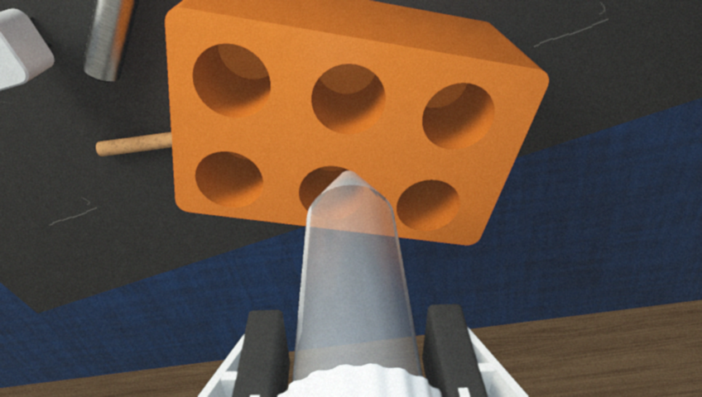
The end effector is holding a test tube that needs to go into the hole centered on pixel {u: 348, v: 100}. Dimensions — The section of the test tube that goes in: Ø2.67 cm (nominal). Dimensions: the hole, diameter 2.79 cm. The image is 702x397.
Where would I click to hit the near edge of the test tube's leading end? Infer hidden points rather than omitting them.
(348, 170)

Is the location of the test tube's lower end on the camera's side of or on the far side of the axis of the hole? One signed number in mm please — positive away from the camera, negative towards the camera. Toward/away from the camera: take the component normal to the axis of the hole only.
18.1

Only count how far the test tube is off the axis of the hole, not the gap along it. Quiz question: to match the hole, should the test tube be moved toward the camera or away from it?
Toward it

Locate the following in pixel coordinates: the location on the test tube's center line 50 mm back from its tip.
(353, 283)

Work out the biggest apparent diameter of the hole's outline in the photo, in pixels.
74 px

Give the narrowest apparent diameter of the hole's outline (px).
70 px

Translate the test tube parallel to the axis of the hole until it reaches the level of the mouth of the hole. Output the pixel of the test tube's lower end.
(347, 143)

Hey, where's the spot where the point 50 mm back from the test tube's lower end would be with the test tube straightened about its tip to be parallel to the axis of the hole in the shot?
(353, 283)

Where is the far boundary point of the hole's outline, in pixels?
(350, 134)

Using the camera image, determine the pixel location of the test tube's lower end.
(348, 178)

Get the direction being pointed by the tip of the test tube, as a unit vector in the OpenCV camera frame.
[-0.03, -0.57, 0.82]

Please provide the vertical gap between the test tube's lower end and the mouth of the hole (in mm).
25.7 mm
